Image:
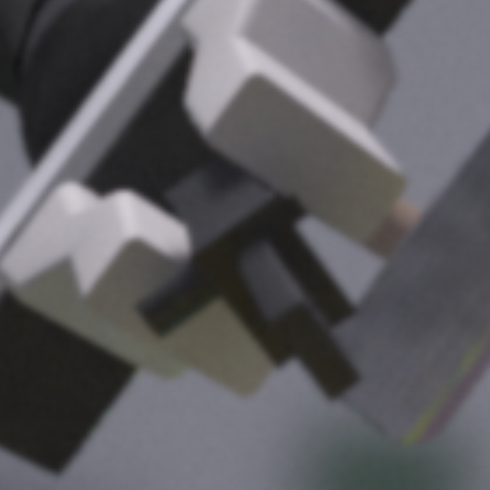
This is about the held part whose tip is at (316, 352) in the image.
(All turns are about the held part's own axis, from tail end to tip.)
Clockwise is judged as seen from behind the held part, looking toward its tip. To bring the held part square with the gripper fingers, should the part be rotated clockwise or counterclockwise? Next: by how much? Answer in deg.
Clockwise, 19 degrees
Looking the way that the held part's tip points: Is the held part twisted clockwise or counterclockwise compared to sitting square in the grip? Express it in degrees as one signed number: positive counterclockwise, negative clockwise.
19
